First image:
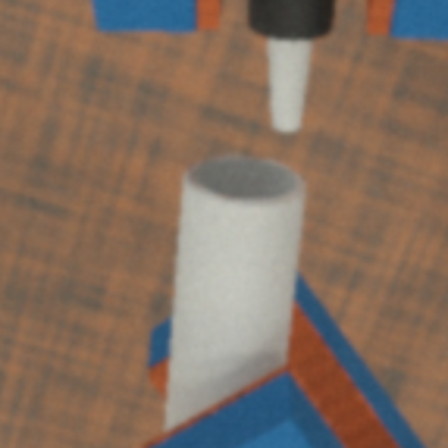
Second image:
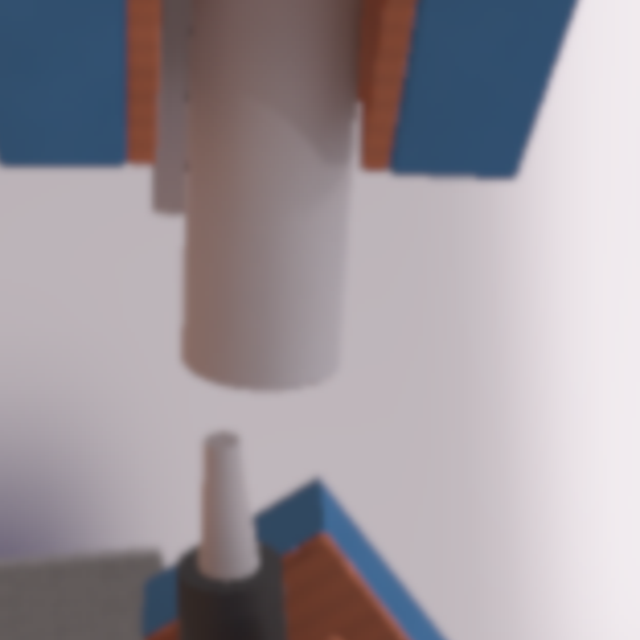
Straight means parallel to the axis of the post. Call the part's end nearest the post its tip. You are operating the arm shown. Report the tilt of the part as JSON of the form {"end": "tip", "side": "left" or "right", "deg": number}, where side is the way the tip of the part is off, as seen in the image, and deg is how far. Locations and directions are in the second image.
{"end": "tip", "side": "left", "deg": 5}
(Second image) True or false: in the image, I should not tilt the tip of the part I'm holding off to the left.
True
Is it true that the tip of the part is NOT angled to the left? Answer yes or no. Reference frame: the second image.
no
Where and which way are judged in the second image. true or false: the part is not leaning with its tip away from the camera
true
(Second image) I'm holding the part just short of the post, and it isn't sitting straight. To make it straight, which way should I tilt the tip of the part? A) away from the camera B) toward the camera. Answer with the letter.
A
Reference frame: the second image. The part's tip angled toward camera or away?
toward
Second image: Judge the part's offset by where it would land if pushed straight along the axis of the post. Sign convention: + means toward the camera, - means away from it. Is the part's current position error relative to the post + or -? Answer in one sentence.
The error is -.
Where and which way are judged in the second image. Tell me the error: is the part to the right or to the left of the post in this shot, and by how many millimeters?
To the right, 3.2 millimeters
